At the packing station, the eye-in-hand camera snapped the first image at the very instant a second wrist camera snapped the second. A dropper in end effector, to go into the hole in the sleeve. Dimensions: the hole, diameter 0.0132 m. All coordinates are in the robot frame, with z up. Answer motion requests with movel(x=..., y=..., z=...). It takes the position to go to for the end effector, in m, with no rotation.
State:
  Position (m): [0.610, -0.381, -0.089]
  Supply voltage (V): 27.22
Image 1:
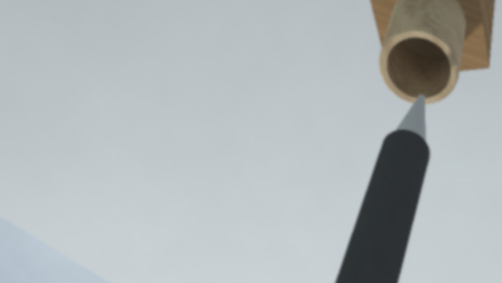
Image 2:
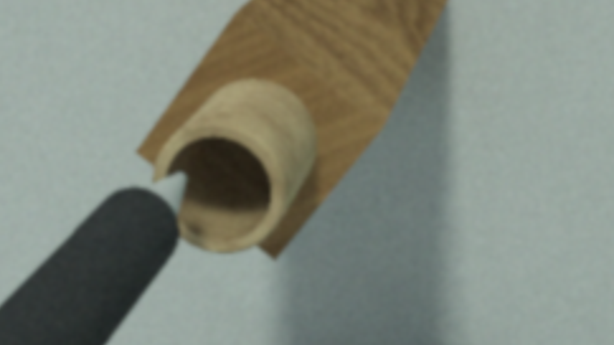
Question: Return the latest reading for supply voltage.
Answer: 27.22 V
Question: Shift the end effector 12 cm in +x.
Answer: movel(x=0.730, y=-0.381, z=-0.089)
